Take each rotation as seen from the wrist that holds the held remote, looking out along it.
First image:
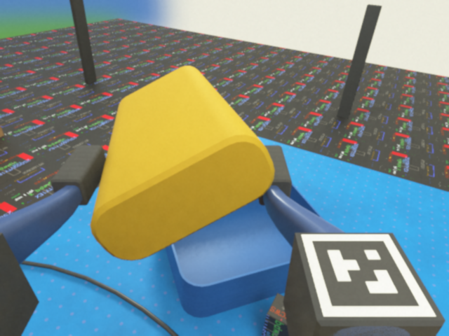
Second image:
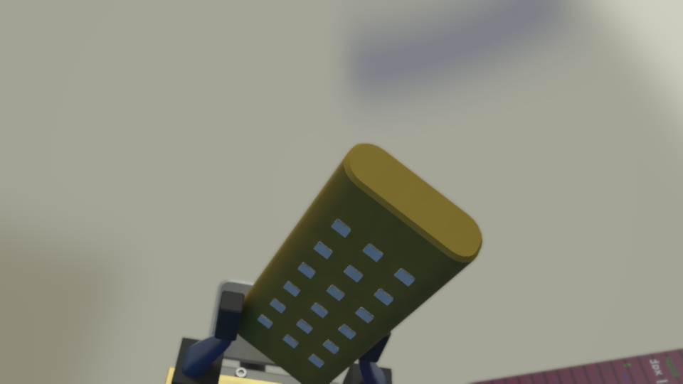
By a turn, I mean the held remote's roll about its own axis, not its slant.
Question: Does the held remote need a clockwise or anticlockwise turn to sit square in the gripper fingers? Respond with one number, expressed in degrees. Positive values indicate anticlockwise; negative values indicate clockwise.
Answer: -25
